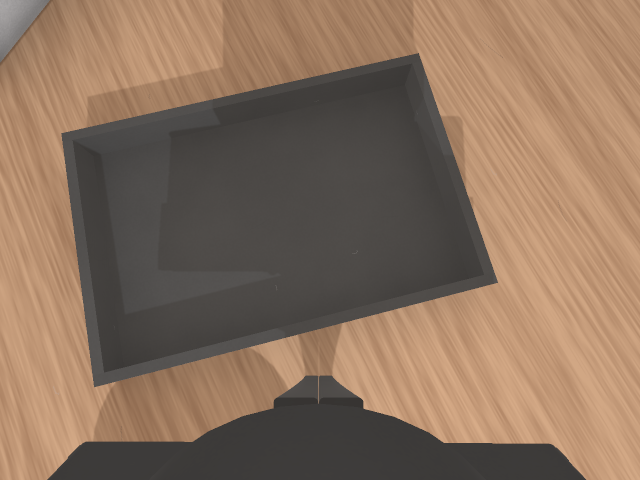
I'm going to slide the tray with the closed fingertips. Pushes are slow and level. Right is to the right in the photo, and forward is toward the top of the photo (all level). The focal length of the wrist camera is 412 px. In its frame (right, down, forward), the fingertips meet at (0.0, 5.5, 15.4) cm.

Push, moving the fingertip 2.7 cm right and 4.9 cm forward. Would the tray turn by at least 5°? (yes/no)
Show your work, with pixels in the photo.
The push goes from (318, 386) to (387, 256).
In the photo, it goes mostly up.
The center of mass is at (274, 214).
The push's line passes right of the center of mass.
Pushing up, right of the center of mass, turns it counterclockwise.
Answer: yes

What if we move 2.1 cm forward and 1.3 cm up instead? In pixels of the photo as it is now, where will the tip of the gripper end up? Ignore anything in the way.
(318, 329)

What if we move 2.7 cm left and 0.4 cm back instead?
(245, 399)
